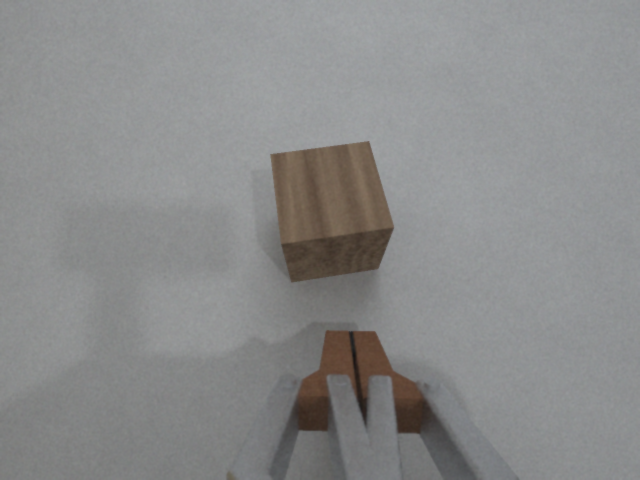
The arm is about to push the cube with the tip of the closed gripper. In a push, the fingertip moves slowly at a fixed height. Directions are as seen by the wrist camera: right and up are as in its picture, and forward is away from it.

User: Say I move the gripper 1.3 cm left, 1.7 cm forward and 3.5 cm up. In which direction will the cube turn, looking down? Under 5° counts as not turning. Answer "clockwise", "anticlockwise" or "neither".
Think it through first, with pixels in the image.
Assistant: The push goes from (350, 343) to (318, 256).
In the image, it goes mostly up.
The center of mass is at (328, 215). Projected to the push's height, it's at (327, 223).
The push's line passes left of the center of mass.
Pushing up, left of the center of mass, turns it clockwise.
Answer: clockwise
